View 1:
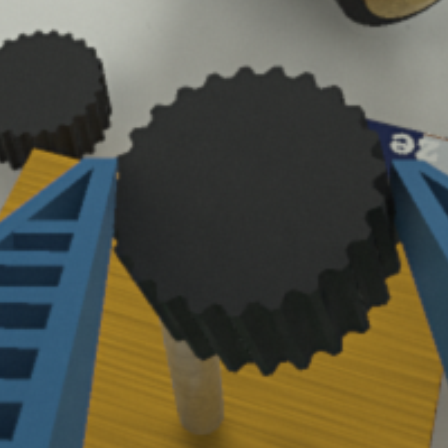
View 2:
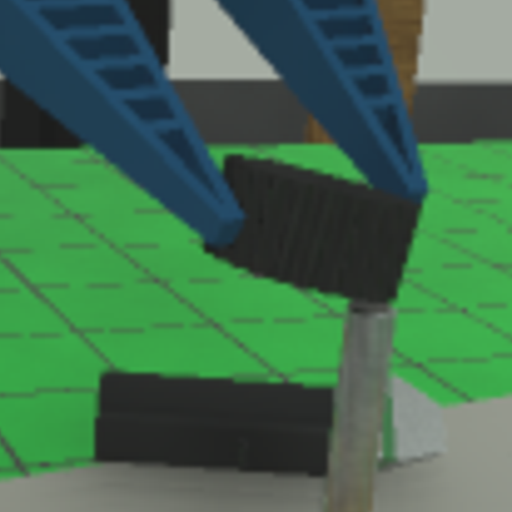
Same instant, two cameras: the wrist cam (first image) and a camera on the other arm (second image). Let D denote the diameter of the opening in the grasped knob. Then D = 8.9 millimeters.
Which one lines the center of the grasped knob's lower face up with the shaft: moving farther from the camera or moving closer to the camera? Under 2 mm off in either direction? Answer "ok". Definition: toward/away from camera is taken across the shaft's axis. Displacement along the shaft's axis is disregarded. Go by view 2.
Farther

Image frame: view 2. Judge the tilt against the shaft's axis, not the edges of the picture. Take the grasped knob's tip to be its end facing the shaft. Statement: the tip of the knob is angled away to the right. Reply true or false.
false

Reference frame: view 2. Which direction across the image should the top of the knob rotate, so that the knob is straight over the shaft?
Left

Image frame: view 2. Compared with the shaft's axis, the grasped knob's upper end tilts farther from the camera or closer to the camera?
Farther

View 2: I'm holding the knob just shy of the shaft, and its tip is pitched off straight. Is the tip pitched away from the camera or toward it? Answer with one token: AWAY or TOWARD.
TOWARD
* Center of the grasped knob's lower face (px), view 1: [269, 245]
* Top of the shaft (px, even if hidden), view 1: [175, 236]
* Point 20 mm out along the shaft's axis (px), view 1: [162, 153]
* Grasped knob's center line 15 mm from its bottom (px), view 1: [242, 184]
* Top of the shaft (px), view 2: [371, 305]
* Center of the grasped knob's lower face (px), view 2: [297, 272]
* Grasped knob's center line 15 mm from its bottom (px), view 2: [321, 186]
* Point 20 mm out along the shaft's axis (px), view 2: [385, 191]
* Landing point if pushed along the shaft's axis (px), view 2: [294, 304]
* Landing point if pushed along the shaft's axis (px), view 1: [270, 266]
